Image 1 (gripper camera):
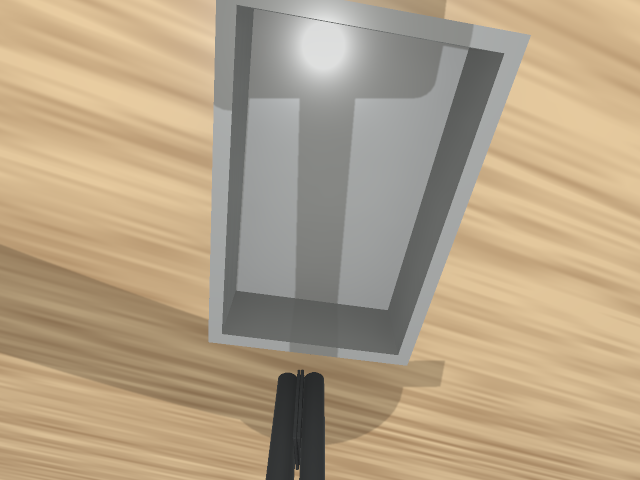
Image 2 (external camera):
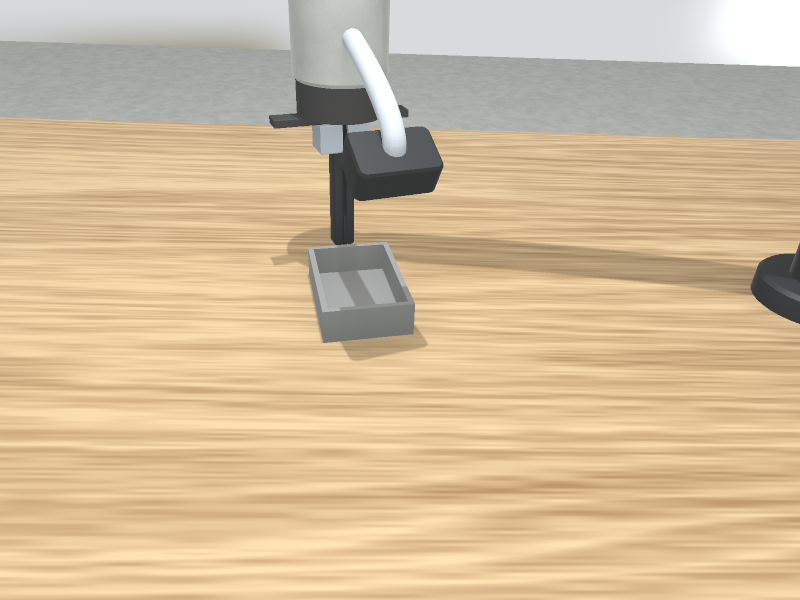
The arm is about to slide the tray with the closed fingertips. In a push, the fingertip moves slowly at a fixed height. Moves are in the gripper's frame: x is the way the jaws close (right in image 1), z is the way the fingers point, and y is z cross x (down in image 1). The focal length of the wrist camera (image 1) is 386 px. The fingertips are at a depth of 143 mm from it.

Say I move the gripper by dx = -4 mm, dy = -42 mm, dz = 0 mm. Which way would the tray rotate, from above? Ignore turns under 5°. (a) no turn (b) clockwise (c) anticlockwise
b

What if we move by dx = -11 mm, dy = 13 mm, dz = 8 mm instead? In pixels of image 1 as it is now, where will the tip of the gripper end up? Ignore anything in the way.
[276, 389]
